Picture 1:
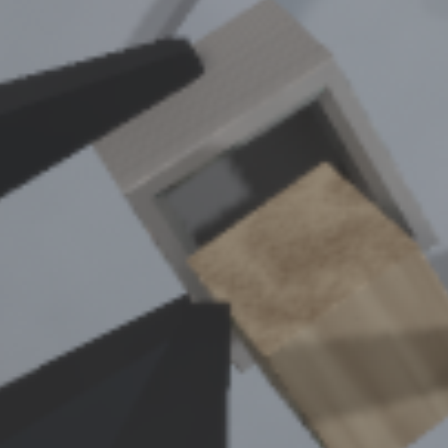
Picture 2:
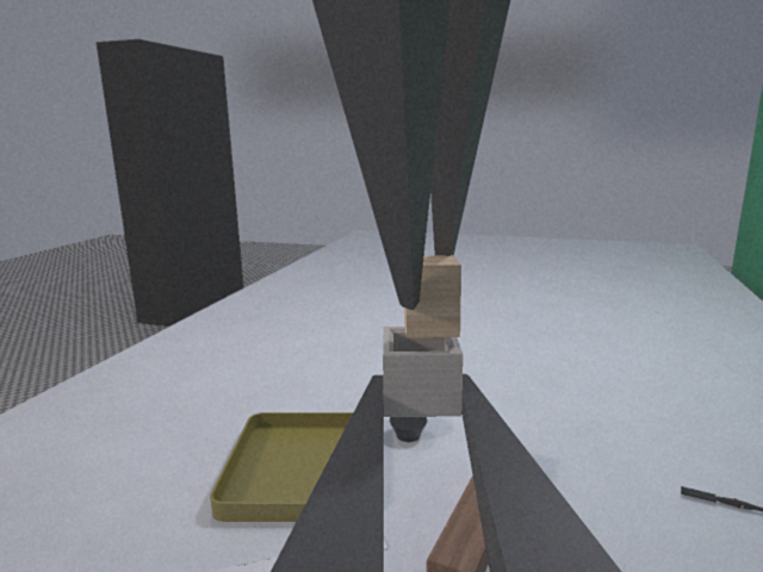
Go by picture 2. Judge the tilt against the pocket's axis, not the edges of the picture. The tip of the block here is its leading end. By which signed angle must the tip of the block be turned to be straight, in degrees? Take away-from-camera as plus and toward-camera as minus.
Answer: +3°

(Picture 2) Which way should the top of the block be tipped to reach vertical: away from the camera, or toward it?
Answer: toward

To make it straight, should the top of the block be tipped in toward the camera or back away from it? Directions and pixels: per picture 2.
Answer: It should be tipped 3 degrees in toward the camera.

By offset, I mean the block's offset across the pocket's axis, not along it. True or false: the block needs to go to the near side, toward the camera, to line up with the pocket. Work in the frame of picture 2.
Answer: False

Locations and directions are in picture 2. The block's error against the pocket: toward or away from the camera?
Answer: Toward

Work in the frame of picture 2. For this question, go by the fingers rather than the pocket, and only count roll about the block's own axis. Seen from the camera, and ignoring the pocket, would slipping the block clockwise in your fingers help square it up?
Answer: Yes

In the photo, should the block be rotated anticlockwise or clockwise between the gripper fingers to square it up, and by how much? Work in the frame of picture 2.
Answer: It should be rotated 32° clockwise between the fingers.

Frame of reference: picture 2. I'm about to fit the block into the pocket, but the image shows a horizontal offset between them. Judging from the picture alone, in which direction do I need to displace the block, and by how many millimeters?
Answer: Left, 3.7 mm.
